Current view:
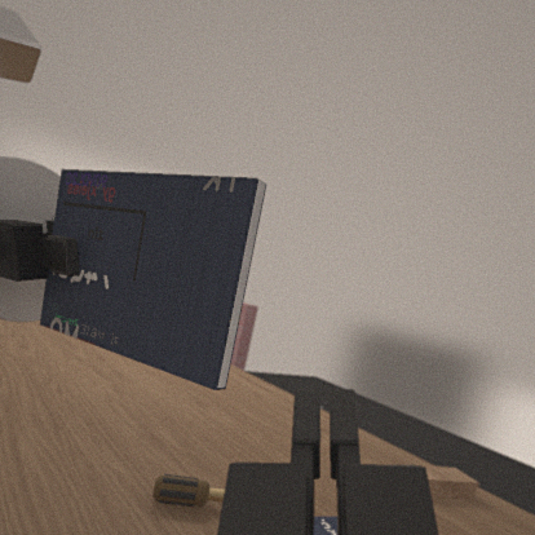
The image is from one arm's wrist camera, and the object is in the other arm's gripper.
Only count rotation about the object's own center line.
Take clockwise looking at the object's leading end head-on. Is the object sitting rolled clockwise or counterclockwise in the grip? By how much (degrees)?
Clockwise, 15 degrees
